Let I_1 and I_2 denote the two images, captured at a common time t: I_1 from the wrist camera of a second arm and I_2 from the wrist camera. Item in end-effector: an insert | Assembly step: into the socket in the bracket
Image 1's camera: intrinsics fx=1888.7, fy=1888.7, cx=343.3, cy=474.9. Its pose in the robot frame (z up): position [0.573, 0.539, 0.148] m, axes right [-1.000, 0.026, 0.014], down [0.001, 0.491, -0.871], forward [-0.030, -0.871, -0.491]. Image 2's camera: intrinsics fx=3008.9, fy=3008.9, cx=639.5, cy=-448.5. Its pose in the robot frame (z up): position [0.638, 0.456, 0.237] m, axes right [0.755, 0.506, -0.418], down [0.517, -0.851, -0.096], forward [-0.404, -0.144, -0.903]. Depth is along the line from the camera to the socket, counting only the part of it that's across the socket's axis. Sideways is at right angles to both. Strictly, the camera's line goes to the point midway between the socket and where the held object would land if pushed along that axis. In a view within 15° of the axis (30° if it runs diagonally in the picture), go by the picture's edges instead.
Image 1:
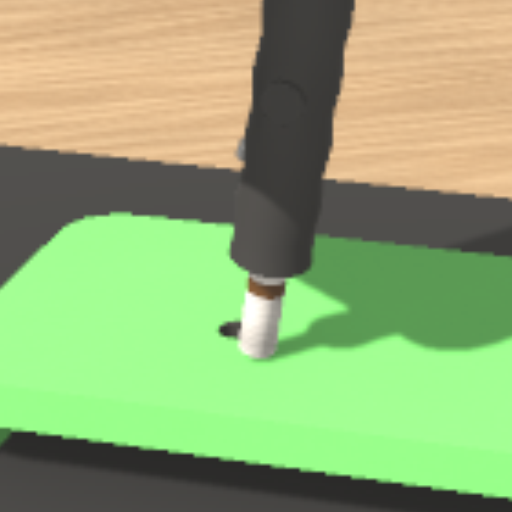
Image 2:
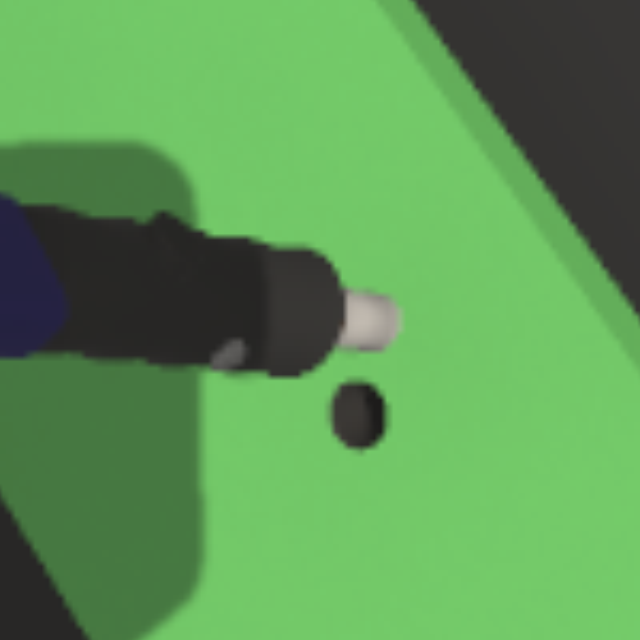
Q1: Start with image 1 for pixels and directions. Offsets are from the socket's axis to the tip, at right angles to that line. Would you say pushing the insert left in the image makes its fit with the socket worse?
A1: No
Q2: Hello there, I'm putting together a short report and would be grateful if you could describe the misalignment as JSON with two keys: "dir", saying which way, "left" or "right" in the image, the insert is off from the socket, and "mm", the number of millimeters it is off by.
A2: {"dir": "right", "mm": 1.6}
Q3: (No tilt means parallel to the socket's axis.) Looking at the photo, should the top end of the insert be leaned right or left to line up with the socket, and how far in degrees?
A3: Left, 7°
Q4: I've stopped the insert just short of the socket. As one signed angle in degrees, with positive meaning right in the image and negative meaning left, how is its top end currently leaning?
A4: 7°
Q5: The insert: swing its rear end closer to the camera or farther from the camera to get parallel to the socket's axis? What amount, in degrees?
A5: 8° farther
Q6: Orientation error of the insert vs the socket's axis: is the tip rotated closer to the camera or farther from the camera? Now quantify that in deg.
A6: 8° farther
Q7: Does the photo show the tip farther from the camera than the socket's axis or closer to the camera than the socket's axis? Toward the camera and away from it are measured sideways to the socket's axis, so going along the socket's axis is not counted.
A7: Closer
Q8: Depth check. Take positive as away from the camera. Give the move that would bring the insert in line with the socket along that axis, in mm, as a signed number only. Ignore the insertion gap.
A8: +5.8
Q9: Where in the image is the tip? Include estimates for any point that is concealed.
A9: (257, 347)
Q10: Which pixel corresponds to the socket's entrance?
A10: (239, 329)
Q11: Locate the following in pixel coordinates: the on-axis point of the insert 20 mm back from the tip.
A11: (285, 156)
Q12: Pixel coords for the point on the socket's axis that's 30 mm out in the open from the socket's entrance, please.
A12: (235, 18)
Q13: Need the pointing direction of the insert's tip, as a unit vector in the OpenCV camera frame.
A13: [-0.15, 0.78, 0.60]
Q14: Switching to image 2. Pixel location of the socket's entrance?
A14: (358, 414)
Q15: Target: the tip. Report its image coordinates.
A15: (377, 322)
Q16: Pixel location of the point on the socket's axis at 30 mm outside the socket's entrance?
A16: (72, 507)
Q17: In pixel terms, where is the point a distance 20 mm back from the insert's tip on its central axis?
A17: (193, 299)
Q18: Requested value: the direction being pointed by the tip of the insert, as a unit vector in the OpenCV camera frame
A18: [0.44, 0.28, 0.85]
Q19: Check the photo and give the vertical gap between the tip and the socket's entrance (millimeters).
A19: 0.9
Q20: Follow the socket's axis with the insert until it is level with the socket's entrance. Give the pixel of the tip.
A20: (384, 320)
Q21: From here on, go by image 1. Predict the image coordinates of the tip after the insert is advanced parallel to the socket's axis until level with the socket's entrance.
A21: (257, 356)
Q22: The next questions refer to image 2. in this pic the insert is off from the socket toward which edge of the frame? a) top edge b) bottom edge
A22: a
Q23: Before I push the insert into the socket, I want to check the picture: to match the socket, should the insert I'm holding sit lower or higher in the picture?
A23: lower
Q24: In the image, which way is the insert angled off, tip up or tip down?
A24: Tip down
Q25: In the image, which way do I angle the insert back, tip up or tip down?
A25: Tip up
